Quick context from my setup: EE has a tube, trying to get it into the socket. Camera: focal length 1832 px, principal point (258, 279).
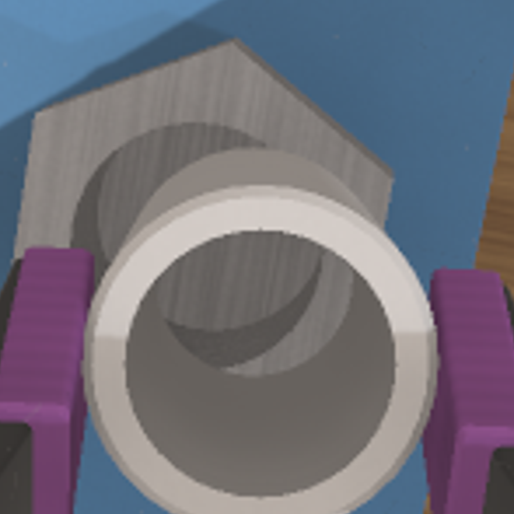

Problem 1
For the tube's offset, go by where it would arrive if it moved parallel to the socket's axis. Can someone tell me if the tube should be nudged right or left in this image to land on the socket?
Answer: It should be nudged left.

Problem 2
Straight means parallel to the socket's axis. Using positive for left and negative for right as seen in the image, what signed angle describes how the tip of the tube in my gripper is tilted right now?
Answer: 4°

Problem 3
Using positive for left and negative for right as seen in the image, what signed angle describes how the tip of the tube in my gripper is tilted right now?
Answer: 4°

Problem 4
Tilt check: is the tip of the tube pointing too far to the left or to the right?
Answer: left

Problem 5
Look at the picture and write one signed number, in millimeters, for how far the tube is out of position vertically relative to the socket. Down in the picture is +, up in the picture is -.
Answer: +2 mm

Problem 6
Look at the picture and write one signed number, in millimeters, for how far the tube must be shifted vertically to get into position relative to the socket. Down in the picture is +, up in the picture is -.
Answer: -2 mm

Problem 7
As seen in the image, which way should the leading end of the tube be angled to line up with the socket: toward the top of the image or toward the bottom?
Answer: top

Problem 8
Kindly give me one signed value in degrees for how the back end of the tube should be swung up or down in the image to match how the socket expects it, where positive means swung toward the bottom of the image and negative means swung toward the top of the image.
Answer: +4°
